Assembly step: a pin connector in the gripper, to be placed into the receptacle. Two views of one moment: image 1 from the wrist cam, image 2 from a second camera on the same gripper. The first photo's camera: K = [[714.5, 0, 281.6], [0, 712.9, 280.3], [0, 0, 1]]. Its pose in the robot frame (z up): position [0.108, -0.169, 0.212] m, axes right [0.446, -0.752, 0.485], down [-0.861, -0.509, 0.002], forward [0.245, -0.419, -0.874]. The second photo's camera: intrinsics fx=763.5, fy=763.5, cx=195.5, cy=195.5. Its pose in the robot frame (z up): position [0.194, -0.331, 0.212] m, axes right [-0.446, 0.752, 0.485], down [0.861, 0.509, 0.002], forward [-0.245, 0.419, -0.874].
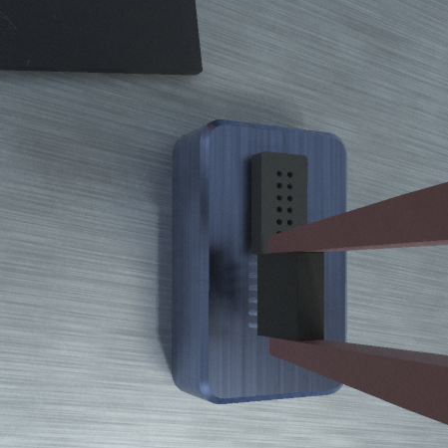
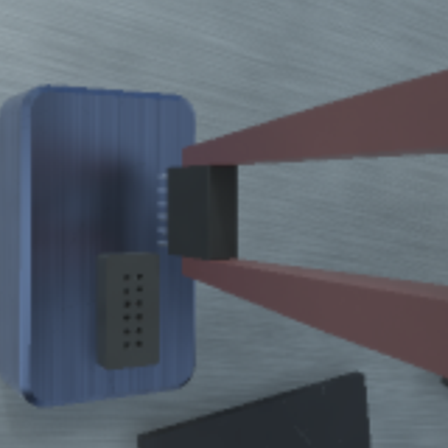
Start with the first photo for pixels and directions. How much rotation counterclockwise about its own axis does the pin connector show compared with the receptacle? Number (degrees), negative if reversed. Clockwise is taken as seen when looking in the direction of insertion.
+0.3

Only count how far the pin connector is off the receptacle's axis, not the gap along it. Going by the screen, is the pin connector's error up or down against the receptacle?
The error is down on the screen.

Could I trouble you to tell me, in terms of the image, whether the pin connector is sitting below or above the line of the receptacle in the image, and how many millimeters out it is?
Below, 25.1 mm

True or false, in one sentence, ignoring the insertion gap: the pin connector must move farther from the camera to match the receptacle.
True, it must move farther from the camera.

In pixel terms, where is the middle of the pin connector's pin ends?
(256, 293)

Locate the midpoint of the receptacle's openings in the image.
(284, 203)

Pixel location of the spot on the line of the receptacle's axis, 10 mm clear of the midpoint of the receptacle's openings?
(302, 200)

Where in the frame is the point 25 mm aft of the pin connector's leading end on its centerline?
(300, 295)

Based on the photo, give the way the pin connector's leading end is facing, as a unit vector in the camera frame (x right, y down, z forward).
[-0.49, 0.00, 0.87]

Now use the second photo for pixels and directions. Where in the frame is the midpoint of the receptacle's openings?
(133, 311)

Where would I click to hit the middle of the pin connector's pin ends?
(166, 210)

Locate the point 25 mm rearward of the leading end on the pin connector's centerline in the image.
(213, 212)

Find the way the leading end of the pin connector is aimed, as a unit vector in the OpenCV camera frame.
[-0.49, 0.00, 0.87]

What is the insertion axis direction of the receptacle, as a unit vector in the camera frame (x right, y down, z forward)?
[-0.49, 0.00, 0.87]

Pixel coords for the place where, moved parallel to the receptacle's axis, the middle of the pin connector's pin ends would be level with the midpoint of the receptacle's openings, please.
(165, 210)

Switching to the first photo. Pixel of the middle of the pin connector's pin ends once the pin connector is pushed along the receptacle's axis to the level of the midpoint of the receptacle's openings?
(255, 293)

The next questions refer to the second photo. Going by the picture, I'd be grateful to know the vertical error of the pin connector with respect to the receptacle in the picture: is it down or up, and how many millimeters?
Up, 27.4 mm

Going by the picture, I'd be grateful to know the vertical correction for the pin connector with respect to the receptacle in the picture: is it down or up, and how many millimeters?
Down, 27.4 mm
